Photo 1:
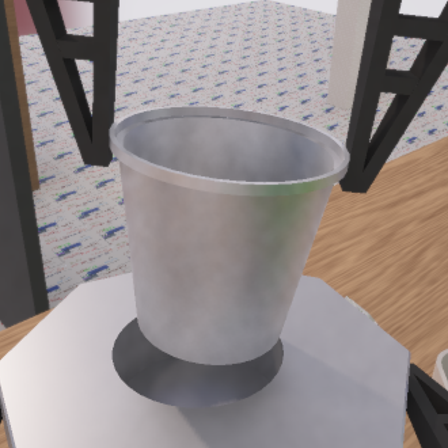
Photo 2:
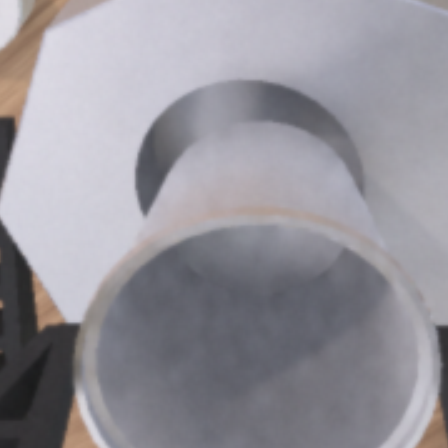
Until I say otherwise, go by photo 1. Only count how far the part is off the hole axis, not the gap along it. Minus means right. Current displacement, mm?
-3 mm
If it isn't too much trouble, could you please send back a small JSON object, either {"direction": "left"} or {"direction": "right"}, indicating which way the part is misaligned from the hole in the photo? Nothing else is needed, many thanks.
{"direction": "right"}
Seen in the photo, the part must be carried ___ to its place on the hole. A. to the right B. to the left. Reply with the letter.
B
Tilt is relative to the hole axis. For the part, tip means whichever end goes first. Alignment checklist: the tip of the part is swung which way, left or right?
left
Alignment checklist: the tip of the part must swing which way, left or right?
right
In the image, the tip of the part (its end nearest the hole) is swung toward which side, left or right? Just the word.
left
